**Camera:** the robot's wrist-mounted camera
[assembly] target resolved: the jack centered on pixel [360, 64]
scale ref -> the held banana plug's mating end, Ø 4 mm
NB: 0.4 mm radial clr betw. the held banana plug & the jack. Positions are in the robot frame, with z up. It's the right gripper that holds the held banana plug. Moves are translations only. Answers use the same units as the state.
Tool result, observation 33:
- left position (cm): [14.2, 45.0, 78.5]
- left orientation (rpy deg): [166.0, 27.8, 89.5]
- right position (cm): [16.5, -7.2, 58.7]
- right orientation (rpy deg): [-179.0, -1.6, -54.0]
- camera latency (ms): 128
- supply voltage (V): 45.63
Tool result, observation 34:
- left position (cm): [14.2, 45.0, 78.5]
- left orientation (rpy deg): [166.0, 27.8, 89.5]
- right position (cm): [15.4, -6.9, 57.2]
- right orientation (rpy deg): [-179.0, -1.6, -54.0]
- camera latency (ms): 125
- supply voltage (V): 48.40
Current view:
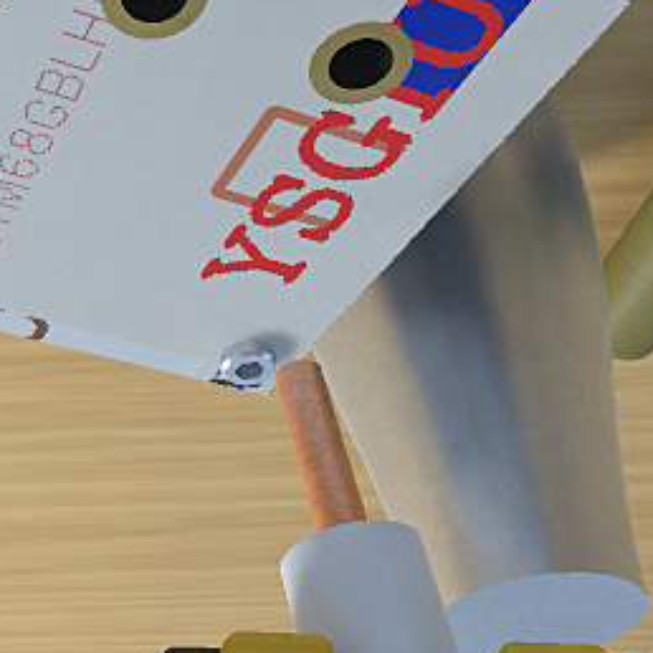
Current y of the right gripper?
-6.9
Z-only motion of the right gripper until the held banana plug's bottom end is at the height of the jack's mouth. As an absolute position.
[15.4, -6.9, 56.1]
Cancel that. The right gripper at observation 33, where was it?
[16.5, -7.2, 58.7]
